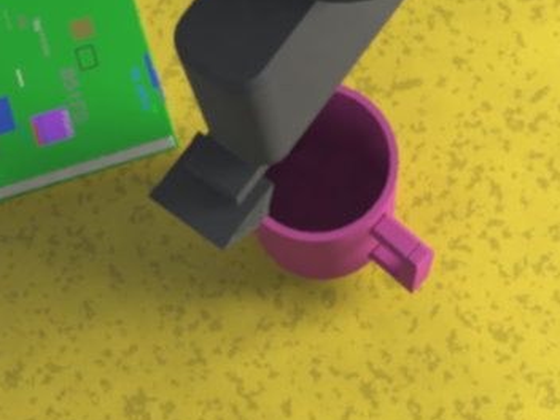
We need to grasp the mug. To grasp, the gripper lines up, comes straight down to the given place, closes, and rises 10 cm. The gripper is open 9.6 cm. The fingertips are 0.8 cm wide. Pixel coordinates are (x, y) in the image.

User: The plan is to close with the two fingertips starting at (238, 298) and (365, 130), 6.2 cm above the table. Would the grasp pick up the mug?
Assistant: No
